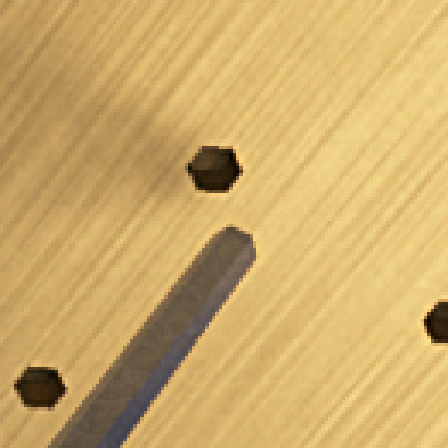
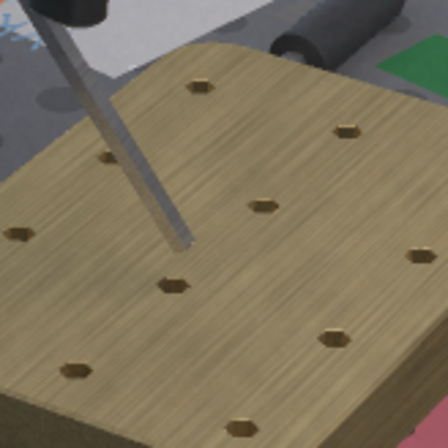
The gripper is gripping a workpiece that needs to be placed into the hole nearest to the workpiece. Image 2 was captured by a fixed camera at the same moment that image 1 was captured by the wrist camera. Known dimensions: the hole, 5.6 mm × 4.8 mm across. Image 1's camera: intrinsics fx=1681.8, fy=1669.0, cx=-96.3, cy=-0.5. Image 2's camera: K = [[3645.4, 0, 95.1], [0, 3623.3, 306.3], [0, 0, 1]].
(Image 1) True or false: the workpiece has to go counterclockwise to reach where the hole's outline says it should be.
True.

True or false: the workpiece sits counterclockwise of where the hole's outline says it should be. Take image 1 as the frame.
False.

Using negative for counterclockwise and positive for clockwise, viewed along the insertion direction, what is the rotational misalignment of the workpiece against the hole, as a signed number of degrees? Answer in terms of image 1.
+12°

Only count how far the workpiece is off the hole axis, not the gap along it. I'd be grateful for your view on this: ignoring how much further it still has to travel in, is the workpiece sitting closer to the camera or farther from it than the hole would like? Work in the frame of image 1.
farther

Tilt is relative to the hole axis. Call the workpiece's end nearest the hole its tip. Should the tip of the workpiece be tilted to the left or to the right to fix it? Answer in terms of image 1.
The tip should be tilted to the left.
